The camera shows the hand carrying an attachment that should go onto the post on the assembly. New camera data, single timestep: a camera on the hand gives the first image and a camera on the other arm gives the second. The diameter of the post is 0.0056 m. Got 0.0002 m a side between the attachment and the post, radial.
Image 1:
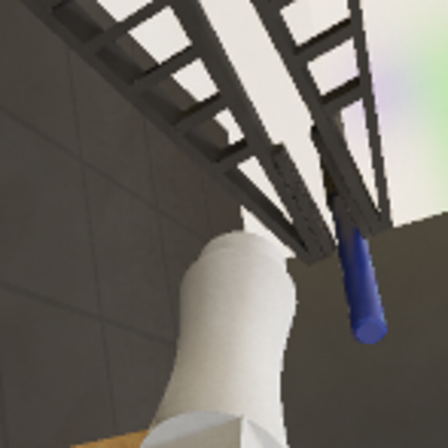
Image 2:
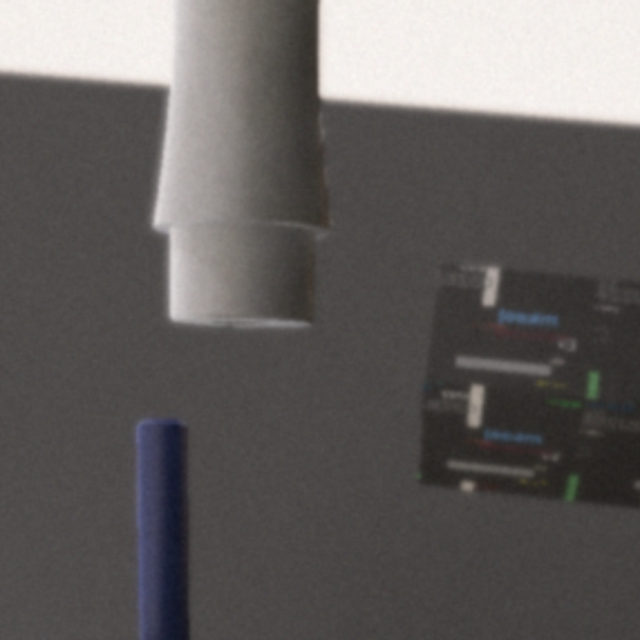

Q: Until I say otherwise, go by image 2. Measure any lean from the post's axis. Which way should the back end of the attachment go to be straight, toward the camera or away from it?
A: Away from the camera, by 5°.
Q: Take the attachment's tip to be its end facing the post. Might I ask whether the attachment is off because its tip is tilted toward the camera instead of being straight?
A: No
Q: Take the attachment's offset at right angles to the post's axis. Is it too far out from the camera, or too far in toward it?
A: Too far in toward the camera, 25.4 mm.
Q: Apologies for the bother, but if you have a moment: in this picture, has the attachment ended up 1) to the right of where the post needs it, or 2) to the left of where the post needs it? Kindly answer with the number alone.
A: 1
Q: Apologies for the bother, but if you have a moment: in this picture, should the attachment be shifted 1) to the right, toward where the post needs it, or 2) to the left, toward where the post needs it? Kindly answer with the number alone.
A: 2
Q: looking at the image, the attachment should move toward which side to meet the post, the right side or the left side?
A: the left side
